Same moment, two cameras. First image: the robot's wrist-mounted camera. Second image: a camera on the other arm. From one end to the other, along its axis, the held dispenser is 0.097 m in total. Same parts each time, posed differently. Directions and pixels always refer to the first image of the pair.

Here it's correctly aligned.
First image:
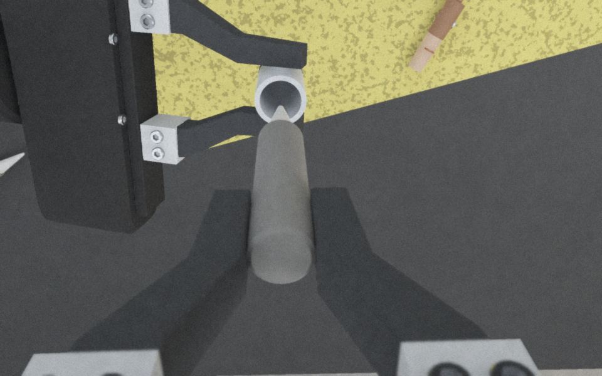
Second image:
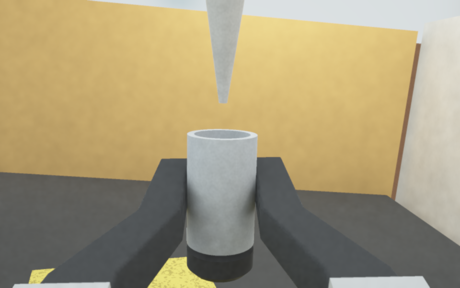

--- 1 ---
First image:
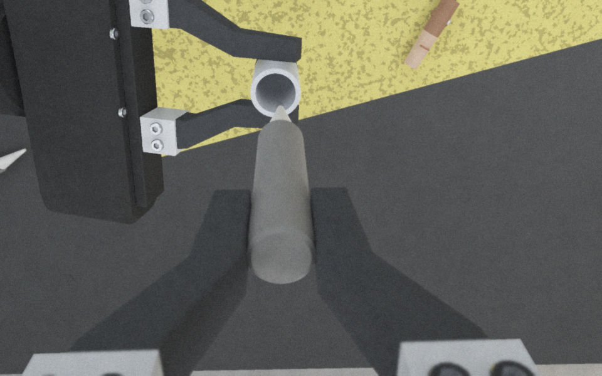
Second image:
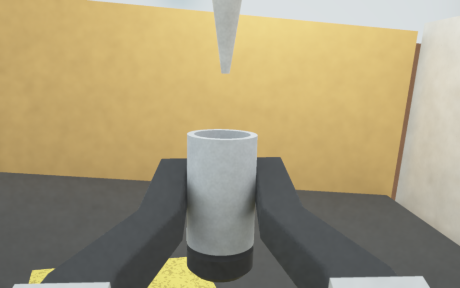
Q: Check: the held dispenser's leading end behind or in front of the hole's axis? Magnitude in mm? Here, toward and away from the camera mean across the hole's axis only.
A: behind, 0.6 mm
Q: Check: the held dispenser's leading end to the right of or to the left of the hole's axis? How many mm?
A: right, 2.0 mm
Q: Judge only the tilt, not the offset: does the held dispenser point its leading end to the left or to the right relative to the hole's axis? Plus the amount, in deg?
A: 0.0 degrees
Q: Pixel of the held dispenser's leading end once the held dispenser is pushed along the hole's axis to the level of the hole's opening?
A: (280, 94)
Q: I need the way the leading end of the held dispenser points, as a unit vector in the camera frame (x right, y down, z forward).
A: [-0.04, -0.46, 0.89]

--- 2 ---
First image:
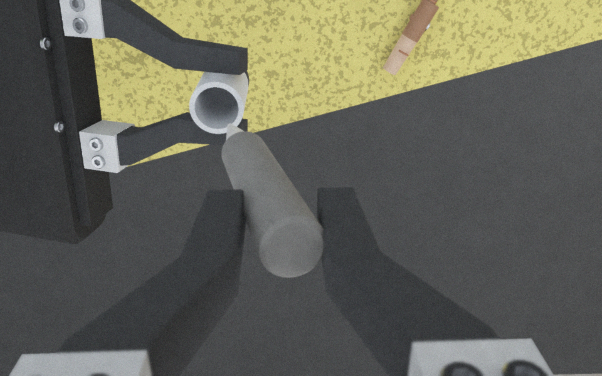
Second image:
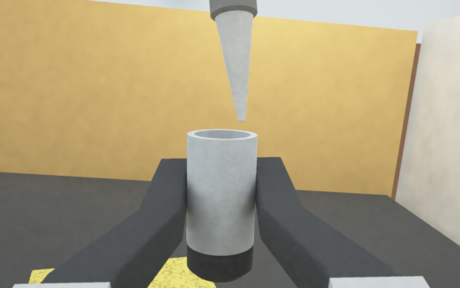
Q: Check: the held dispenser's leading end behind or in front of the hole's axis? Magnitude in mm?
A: behind, 4.0 mm
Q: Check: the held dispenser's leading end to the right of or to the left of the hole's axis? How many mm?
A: right, 6.7 mm
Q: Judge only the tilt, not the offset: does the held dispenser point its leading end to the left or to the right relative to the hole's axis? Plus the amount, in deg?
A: left, 10.7 degrees
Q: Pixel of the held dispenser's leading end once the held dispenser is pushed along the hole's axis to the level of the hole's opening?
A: (231, 123)
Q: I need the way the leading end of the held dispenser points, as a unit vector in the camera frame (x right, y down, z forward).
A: [-0.26, -0.37, 0.89]

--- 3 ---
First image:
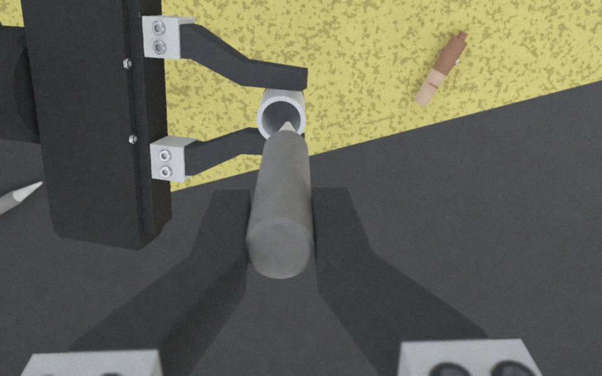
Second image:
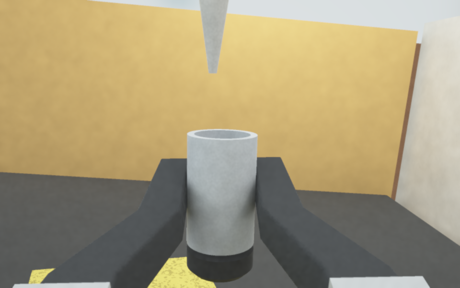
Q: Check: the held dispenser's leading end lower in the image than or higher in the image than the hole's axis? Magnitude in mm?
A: higher, 3.0 mm
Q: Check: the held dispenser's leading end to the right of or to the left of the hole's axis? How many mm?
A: right, 3.1 mm
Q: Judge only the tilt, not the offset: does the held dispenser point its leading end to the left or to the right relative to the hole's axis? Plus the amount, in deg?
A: 0.0 degrees
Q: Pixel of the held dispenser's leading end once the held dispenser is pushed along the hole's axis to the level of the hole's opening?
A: (288, 113)
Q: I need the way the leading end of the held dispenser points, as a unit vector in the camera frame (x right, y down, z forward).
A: [-0.01, -0.38, 0.92]

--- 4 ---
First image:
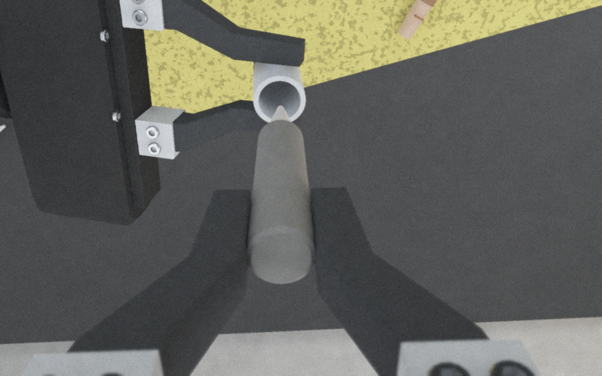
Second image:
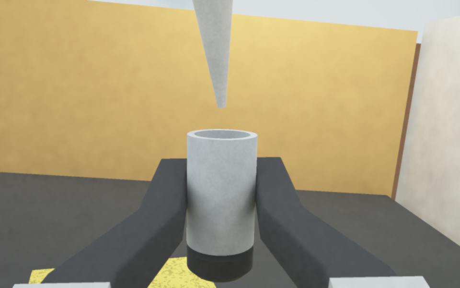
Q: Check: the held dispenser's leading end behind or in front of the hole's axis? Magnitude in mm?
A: in front, 0.3 mm
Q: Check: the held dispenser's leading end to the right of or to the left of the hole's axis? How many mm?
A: right, 0.1 mm
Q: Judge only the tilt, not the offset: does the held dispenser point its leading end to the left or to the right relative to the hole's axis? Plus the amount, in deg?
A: right, 1.8 degrees
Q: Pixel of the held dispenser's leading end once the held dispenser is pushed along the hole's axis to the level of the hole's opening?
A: (279, 100)
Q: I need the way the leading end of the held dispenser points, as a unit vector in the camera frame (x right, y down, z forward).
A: [-0.04, -0.46, 0.89]

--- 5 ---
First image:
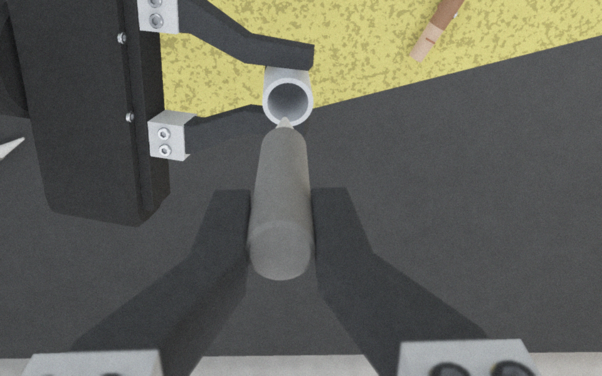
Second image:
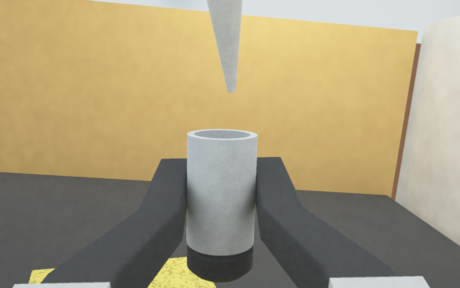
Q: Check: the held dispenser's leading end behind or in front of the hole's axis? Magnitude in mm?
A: behind, 2.3 mm
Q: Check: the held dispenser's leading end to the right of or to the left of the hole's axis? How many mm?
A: left, 1.5 mm
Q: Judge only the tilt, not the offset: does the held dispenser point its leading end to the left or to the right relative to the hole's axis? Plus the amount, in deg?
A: right, 1.1 degrees
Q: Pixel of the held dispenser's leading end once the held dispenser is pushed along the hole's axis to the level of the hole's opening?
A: (284, 108)
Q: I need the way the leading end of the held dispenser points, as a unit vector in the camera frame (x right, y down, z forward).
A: [-0.02, -0.41, 0.91]
